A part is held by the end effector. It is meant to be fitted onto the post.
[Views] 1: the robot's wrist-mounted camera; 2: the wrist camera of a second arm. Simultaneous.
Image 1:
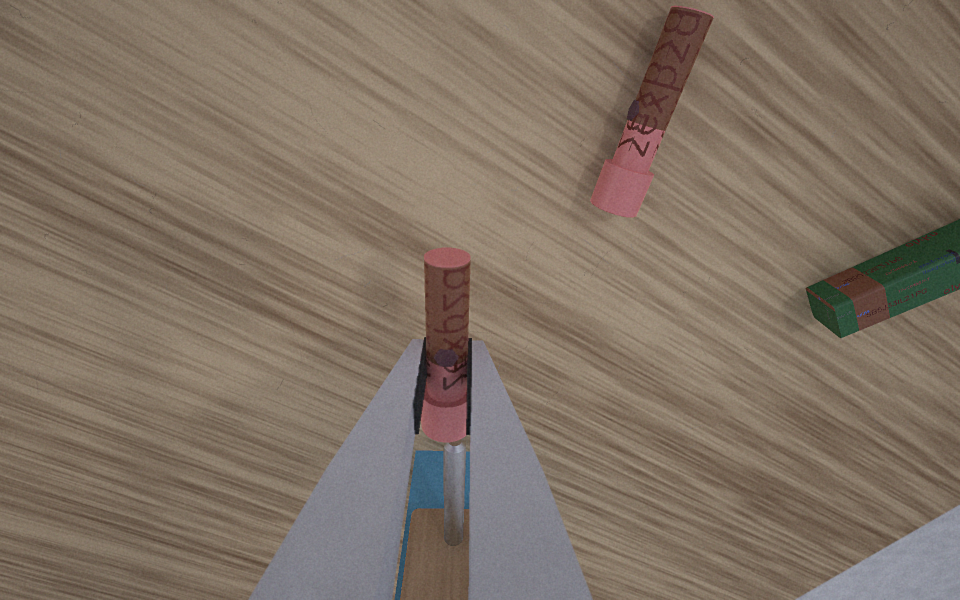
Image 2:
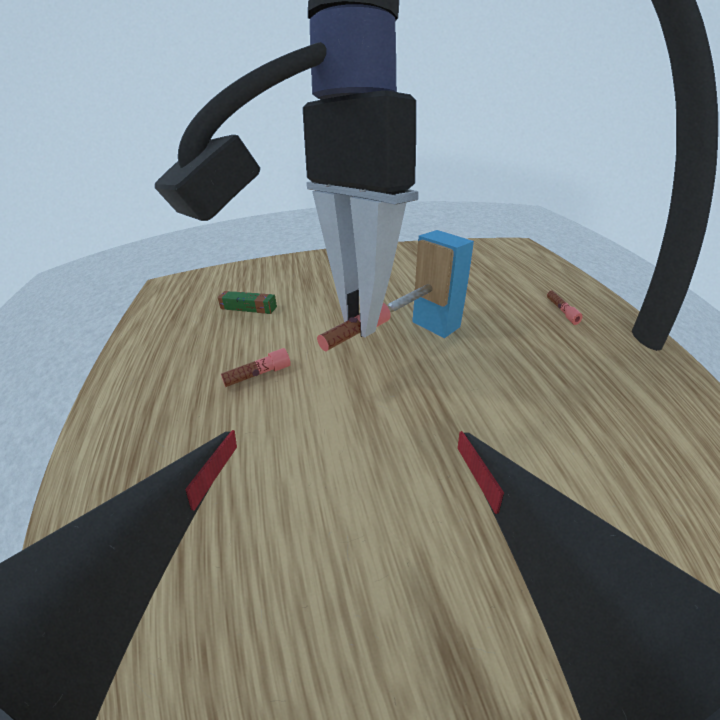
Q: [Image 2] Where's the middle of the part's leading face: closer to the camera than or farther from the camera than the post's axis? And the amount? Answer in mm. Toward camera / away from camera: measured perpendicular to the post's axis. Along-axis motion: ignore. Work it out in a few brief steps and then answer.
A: Image 2: leading end at (382, 311), post at (389, 308)
Image 1: leading end at (447, 423), post at (454, 441)
Let g be the gap along the axis, d the offset away from image 2's camera, and s the offset downward in image 2
s ≈ -0.3 mm
In image 2 it looks 6.3 mm out along the axis: 0.76 g + 0.65 d = 6.3
In image 1 it looks -2.9 mm across the axis (right is positive): 0.77 d - 0.64 s = -2.9
Solving: g = 11.7 mm, d = -4.0 mm
Answer: 4.0 mm closer
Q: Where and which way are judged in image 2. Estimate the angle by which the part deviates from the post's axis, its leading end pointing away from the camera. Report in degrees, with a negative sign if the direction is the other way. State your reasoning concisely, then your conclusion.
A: If it were straight, the part would be seen about 51° from end-on
It's seen about 51° from end-on
Its tail end leans 51 - 51 = 0°
Answer: 0
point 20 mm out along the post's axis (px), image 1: (455, 400)
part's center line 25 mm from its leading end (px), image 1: (447, 367)
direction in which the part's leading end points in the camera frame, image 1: [-0.04, 0.87, 0.49]
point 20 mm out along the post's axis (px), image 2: (373, 316)
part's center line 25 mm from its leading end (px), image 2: (361, 322)
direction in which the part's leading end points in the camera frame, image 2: [0.73, -0.43, 0.53]
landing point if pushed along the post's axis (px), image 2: (392, 306)
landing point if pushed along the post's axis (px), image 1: (446, 446)
